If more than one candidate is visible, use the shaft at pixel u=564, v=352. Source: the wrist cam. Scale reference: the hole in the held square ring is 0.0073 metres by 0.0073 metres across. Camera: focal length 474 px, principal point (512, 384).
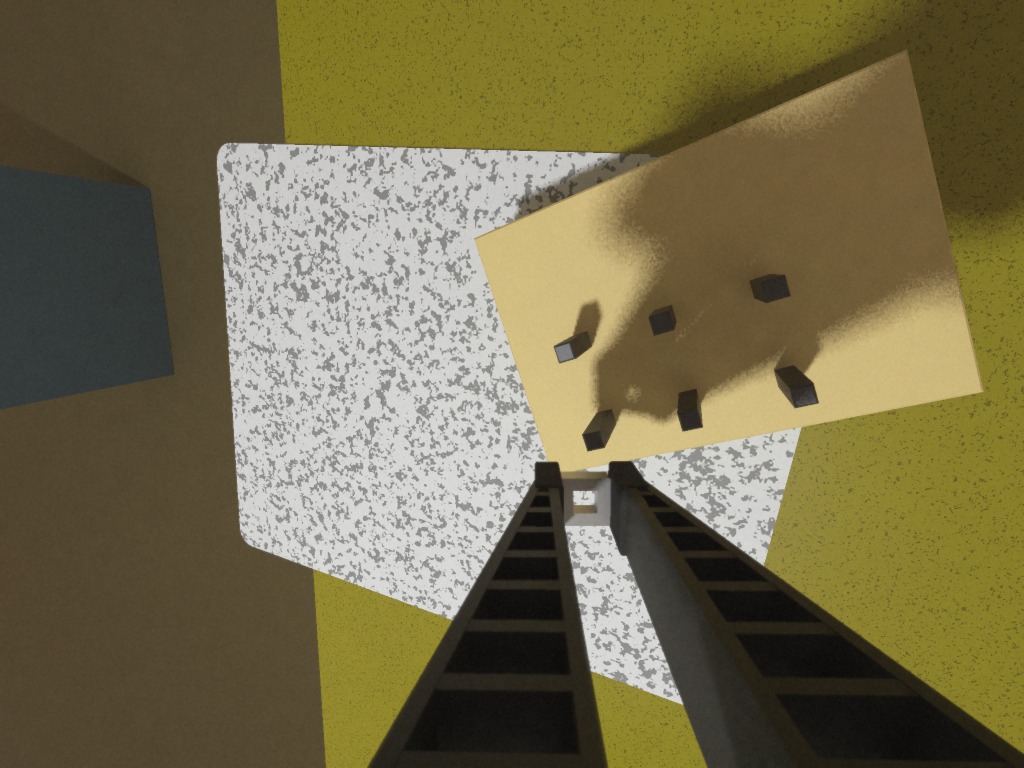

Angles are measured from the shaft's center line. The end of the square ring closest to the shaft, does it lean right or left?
It leans left.
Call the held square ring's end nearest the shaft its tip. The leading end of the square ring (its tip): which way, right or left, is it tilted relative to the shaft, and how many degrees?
Left, 18°
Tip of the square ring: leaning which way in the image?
Left
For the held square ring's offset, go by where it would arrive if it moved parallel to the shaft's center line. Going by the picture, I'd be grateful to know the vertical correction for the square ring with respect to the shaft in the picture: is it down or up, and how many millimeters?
Up, 41.6 mm
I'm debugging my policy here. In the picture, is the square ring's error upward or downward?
Downward
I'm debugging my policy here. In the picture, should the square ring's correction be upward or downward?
Upward
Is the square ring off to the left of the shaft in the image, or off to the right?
It's off to the right.
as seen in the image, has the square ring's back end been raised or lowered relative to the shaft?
it's been raised.
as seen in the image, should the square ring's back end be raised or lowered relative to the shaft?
it should be lowered.
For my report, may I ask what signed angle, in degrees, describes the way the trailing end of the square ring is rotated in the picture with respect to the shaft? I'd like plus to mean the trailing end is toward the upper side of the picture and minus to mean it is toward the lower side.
+5°
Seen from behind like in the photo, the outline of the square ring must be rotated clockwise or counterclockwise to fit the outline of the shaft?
counterclockwise
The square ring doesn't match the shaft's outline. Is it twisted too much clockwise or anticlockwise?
clockwise
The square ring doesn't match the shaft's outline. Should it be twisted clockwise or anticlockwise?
anticlockwise
